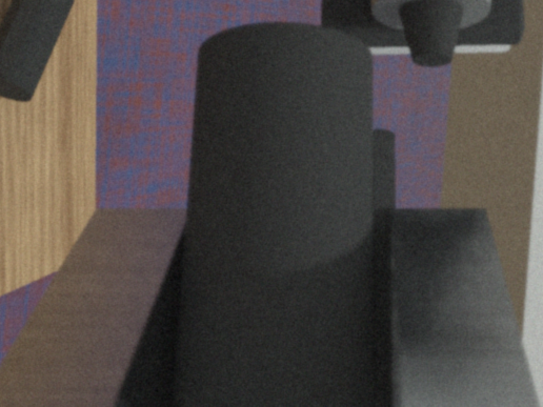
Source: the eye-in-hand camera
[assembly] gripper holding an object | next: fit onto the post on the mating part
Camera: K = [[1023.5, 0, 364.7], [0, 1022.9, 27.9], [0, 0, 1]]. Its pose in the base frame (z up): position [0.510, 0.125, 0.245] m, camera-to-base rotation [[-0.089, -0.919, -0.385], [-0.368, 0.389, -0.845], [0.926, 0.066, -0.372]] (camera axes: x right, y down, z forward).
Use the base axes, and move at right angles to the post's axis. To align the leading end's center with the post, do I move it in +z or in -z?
+z

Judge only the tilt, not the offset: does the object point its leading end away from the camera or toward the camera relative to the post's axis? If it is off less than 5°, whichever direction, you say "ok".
ok

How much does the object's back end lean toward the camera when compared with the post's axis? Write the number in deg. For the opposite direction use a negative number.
2

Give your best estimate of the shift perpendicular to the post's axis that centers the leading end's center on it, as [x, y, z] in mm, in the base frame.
[-5.4, -9.6, 13.4]

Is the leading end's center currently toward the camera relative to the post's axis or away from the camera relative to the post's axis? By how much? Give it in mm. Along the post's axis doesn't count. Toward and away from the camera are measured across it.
6 mm toward

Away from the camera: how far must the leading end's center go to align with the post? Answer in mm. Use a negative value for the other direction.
6

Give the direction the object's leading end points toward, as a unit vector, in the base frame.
[0.69, -0.69, -0.21]

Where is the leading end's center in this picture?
(285, 55)

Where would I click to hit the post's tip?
(432, 60)

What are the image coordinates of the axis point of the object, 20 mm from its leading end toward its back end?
(279, 238)

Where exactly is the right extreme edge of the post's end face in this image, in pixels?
(452, 60)

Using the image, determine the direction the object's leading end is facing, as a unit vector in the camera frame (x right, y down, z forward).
[0.00, -0.92, 0.40]

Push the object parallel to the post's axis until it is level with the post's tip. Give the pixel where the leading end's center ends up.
(286, 43)
